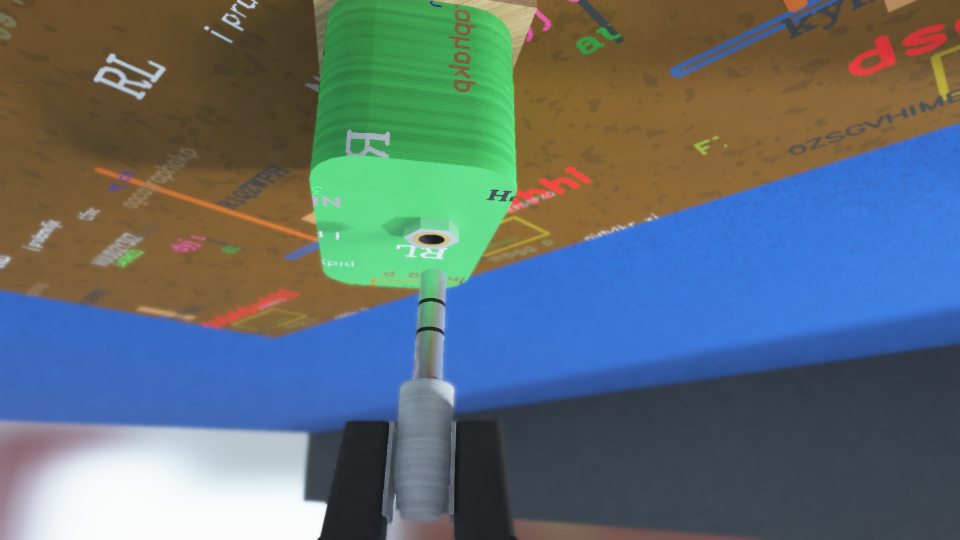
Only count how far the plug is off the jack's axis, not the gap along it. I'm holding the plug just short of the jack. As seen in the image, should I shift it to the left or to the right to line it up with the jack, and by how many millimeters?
To the left, 1 mm
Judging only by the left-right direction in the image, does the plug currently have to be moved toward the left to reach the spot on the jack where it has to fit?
Yes
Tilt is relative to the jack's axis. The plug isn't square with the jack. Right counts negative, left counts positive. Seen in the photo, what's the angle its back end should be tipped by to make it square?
-2°
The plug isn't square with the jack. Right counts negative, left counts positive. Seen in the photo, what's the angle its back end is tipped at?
2°
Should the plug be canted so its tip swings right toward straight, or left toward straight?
Left
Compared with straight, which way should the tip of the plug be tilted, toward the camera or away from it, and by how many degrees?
Toward the camera, 14°
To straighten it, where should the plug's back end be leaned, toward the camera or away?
It should be leaned away from the camera.
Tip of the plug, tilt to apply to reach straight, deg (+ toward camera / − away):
14°
